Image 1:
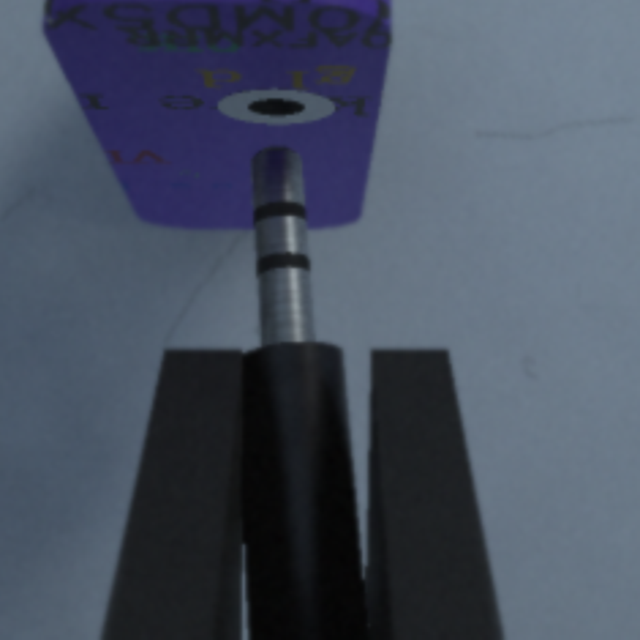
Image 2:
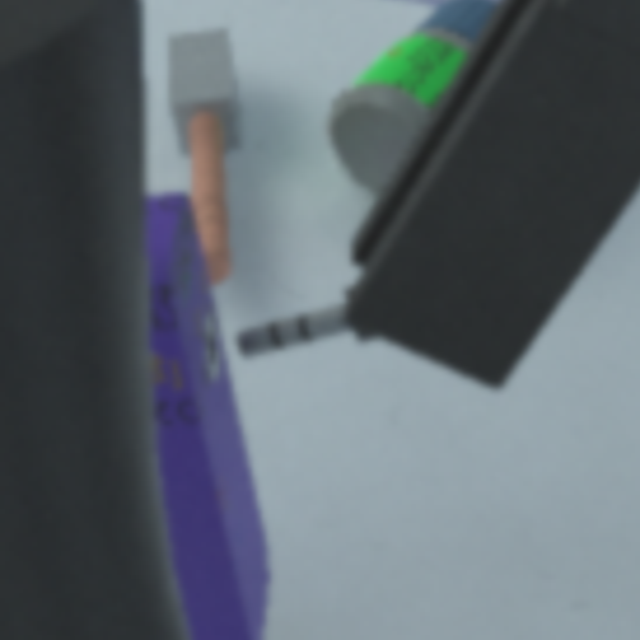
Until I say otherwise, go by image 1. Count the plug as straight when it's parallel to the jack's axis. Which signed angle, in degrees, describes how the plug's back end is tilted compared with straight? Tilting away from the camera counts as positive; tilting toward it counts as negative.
-9°
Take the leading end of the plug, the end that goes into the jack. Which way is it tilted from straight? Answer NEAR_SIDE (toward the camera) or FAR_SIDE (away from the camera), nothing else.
FAR_SIDE
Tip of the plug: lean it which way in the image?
Right
